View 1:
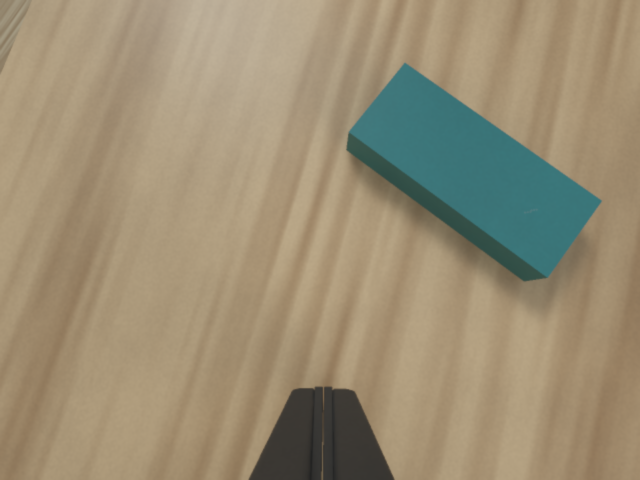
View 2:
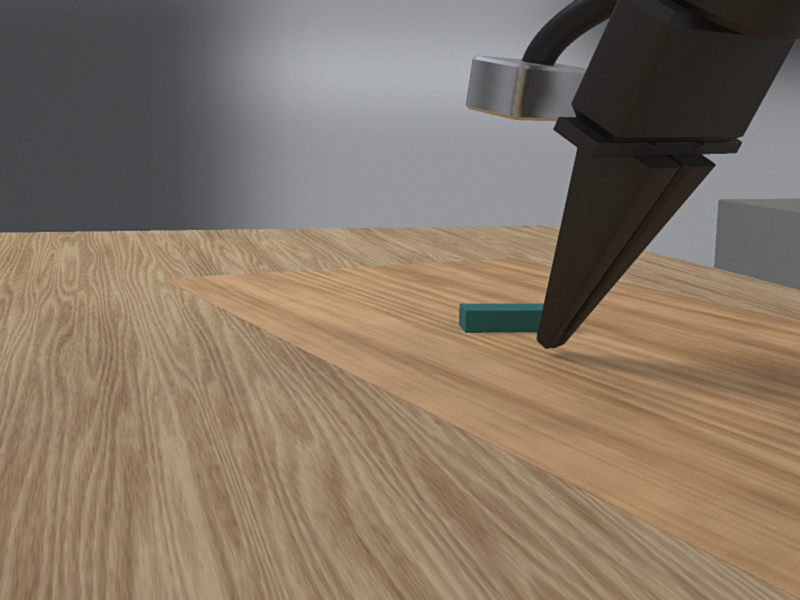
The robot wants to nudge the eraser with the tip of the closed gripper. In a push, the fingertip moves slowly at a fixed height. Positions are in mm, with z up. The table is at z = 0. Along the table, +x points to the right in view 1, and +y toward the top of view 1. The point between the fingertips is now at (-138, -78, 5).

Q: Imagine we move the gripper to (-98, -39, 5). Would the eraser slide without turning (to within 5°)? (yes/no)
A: no

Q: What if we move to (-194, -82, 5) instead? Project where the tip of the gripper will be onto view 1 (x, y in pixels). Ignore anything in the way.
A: (53, 419)
